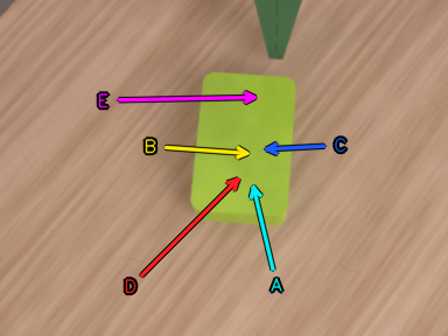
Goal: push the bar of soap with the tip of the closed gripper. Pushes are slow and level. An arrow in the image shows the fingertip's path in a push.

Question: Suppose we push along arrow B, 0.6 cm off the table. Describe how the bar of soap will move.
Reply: It slides along with almost no turn.

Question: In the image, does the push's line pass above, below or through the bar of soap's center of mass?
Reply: Through it

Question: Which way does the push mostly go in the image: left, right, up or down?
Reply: right

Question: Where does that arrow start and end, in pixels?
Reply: From (166, 147) to (247, 153)
